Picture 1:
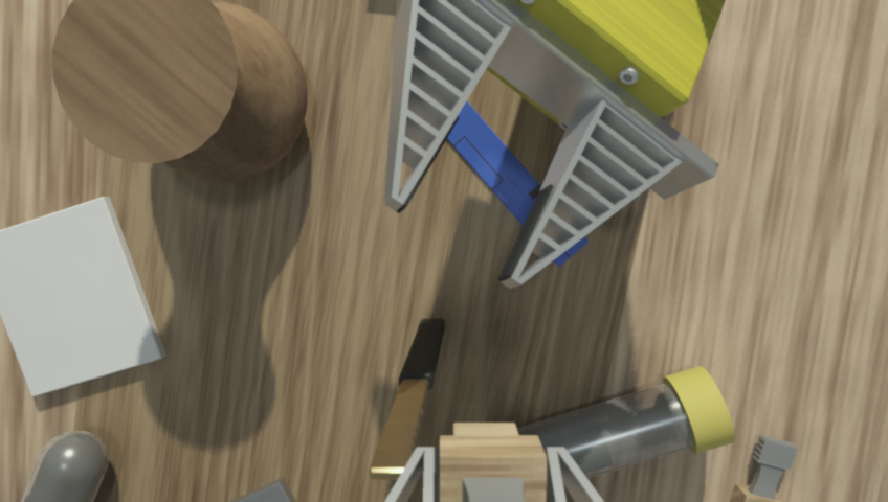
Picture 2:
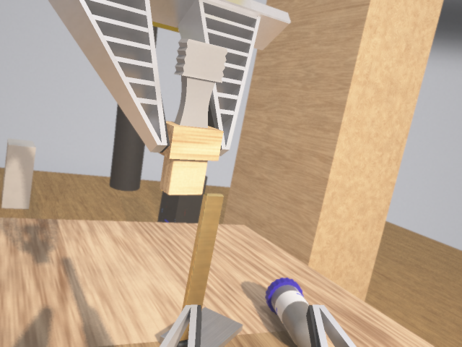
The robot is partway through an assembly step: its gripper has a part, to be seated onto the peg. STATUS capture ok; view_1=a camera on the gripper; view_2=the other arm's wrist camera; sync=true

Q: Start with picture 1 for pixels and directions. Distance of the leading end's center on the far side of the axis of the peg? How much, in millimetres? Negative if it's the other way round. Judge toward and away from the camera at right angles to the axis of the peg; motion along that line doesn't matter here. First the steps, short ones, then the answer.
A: Picture 1: leading end at x=484, y=439, peg at x=388, y=475
Picture 2: leading end at x=180, y=191, peg at x=214, y=193
Let g be the gap along the axis, d the offset away from picture 1's camera, and s the offset to the right in picture 1
s ≈ 18.7 mm
In picture 1 it looks -11.9 mm out along the axis: 0.47 g + 0.88 d - 0.13 s = -11.9
In picture 2 it looks -1.5 mm out along the axis: 0.98 g + 0.18 d - 0.09 s = -1.5
Solving: g = 2.4 mm, d = -12.0 mm
Answer: -12.0

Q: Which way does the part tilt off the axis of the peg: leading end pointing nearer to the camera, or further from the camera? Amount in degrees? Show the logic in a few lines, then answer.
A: If it were straight, the part would be seen about 24° from end-on
It's seen about 21° from end-on
Its rear end leans 24 - 21 = 3° nearer to the camera, so its leading end points further from the camera
Answer: further, 3°

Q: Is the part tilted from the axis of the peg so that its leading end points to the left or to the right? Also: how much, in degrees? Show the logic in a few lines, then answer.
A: Leading end at x=484, y=439
20 mm back along its center line: x=492, y=483
If it were straight, that would be at x=486, y=488
The difference has a component of 5.1 px to the right
At about 5.89 px/mm, that's 5.1 / 5.89 = 0.9 mm
Its rear end leans asin(0.9 / 20) = 3° that way, so its leading end points to the left
Answer: left, 3°

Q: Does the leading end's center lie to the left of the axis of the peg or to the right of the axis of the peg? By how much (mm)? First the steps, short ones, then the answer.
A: Leading end at x=484, y=439, peg at x=388, y=475
Gap along the axis ≈ 2.5 mm
Pushed straight on, it lands at x=484, y=434
Its miss has a component of 89.2 px to the right
Scale that way ≈ 4.78 px/mm
Offset = 89.2 / 4.78 = 18.7 mm
Answer: right, 18.7 mm
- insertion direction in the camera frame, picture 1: [0.05, -0.11, 0.99]
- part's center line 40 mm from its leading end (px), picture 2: x=200, y=67
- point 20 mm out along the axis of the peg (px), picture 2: x=224, y=141
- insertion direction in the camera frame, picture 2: [-0.19, 0.97, 0.15]
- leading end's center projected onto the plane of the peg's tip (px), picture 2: x=179, y=199

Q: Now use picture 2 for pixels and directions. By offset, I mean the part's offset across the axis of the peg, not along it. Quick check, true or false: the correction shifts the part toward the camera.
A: False

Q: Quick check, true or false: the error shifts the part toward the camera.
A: True
